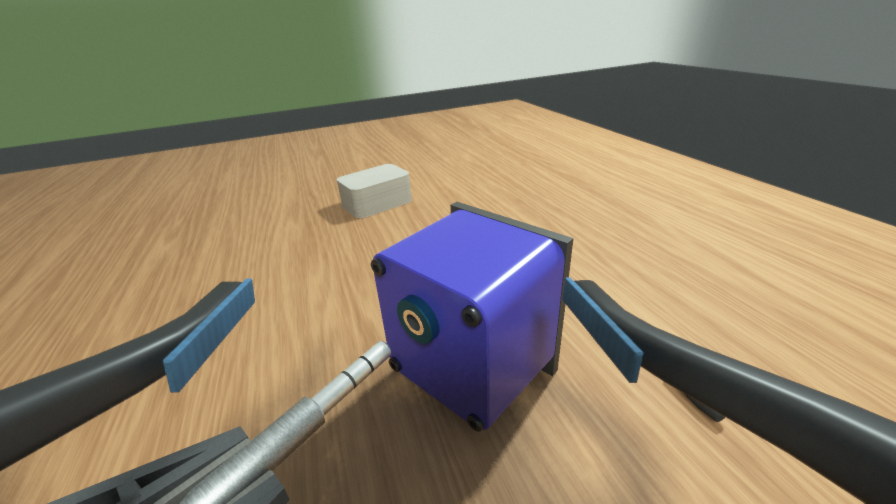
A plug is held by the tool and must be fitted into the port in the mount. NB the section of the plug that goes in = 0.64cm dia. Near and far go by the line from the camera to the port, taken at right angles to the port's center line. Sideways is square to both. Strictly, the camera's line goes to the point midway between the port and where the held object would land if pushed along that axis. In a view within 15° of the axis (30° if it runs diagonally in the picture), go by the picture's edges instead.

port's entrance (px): (413, 322)
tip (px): (386, 347)
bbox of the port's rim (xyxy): [406, 314, 420, 330]
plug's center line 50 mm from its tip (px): (250, 465)
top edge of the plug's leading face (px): (382, 341)
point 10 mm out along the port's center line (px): (391, 338)
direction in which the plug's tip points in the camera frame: [0.61, -0.45, 0.65]
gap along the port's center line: 13 mm
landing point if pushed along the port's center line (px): (413, 327)
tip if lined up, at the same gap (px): (385, 342)
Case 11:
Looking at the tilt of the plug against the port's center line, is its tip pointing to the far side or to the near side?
far side
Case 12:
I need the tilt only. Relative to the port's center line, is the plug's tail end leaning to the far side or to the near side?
near side
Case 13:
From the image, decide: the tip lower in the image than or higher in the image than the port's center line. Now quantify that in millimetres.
lower, 1 mm
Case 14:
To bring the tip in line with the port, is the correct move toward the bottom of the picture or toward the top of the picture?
up
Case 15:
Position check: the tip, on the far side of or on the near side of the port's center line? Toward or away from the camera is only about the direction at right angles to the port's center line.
far side
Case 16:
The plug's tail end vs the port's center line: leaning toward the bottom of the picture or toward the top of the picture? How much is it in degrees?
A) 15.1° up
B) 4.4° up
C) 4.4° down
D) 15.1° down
C
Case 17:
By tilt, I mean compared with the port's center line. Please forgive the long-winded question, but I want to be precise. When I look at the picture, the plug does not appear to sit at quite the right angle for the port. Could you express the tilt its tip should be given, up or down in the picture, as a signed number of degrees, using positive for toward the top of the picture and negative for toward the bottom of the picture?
-4.4°
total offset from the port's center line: 2 mm
